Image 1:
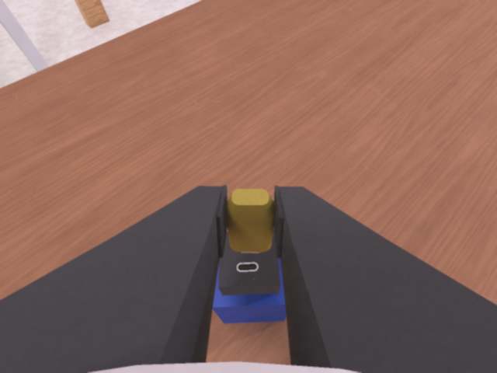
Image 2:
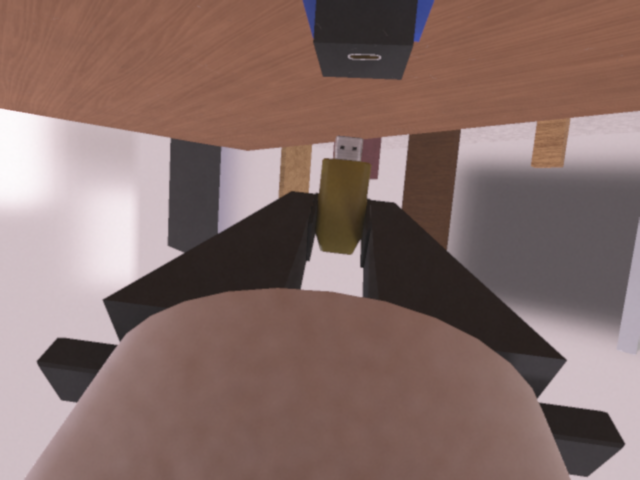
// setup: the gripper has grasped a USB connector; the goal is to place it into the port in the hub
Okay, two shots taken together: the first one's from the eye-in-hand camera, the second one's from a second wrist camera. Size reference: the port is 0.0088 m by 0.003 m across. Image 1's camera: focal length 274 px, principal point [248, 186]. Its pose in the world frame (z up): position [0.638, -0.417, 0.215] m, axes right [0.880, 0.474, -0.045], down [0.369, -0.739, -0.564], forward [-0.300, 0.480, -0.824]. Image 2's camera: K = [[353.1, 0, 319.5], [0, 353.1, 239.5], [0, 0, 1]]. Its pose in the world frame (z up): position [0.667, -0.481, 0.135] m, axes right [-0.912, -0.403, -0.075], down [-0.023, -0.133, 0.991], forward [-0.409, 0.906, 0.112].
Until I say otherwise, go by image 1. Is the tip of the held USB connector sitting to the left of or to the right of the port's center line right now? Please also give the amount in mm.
right, 2.2 mm

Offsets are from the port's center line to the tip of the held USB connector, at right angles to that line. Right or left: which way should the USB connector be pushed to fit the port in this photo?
It should be pushed to the left.

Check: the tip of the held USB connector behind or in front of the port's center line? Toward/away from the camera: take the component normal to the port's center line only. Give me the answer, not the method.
in front

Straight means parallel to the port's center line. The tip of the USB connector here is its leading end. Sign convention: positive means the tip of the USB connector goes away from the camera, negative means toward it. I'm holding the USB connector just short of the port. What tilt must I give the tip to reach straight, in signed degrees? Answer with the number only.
3

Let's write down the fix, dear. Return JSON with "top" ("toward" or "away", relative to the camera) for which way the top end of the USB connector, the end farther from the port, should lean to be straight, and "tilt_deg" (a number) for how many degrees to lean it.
{"top": "toward", "tilt_deg": 3}

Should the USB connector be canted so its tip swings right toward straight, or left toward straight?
Right
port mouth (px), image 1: [247, 267]
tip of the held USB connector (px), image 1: [250, 250]
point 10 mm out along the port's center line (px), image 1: [246, 259]
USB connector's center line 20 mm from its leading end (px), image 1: [250, 224]
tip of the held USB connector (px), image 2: [349, 137]
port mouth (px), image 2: [364, 56]
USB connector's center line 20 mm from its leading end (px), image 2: [341, 203]
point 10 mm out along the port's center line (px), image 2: [361, 92]
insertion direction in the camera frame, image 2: [0.07, -0.99, -0.11]
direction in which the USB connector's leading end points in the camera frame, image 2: [0.11, -0.98, -0.17]
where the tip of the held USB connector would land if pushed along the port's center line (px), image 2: [356, 54]
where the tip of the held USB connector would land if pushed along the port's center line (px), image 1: [252, 269]

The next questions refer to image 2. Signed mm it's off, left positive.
2.4 mm

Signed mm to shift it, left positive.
-2.4 mm
